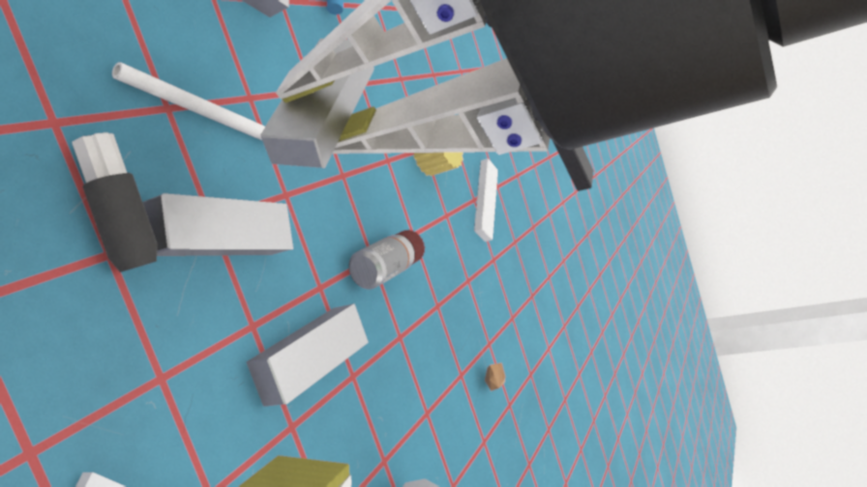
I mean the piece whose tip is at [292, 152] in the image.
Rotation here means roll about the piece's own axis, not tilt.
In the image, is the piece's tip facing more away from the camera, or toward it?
Toward
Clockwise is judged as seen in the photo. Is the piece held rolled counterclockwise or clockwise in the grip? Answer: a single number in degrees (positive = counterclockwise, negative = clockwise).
-23
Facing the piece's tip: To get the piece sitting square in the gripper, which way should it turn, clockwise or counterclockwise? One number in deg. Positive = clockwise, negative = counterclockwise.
-23
